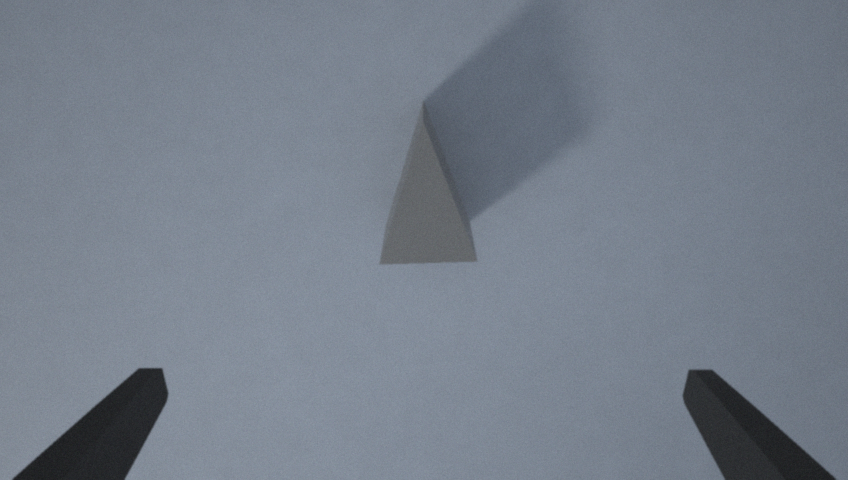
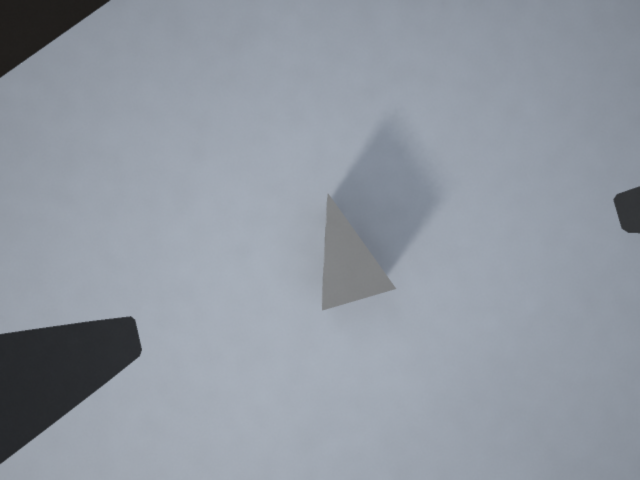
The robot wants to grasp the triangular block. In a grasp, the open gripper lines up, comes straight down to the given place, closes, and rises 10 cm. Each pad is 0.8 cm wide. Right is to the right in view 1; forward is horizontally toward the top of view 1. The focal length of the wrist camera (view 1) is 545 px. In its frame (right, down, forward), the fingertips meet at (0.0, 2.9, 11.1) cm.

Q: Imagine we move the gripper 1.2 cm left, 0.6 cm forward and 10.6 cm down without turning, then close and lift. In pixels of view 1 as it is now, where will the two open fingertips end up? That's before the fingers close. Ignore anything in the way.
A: (253, 186) and (534, 186)

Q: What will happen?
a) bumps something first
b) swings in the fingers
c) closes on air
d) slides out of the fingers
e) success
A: e
